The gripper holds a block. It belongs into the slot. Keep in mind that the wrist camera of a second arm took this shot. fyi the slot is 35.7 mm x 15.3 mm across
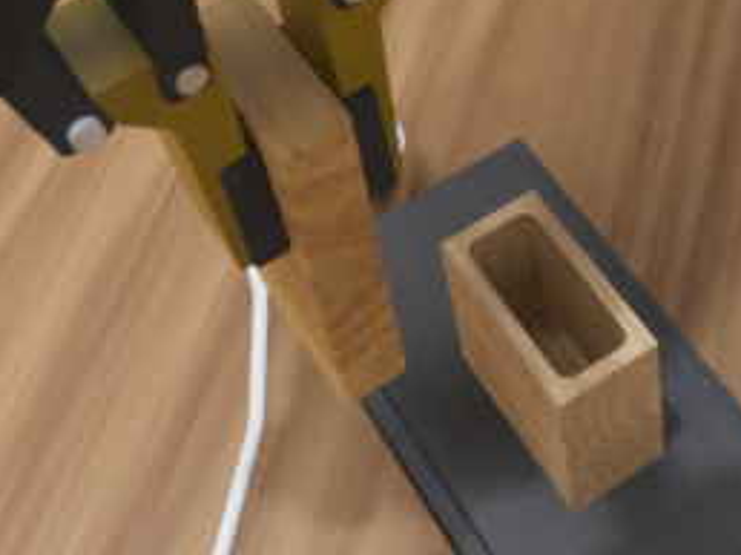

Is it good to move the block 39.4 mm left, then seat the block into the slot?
Not yet. That move goes the wrong way. Tilt the block's top 2.9 deg farther from the camera, pivoting on its bottom. Twist it 2.8 deg clockwise, as seen from its top. Move the block 39.4 mm right. Then slide it straight in.
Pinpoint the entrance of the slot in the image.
[545, 292]
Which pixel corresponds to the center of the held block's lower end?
[330, 319]
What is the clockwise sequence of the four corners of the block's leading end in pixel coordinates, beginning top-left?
[256, 274], [314, 238], [408, 367], [348, 408]
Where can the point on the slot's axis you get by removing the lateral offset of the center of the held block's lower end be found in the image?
[541, 263]
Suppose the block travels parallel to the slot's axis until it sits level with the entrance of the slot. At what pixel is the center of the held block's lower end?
[339, 348]
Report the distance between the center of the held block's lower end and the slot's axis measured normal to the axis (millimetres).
39.4 mm
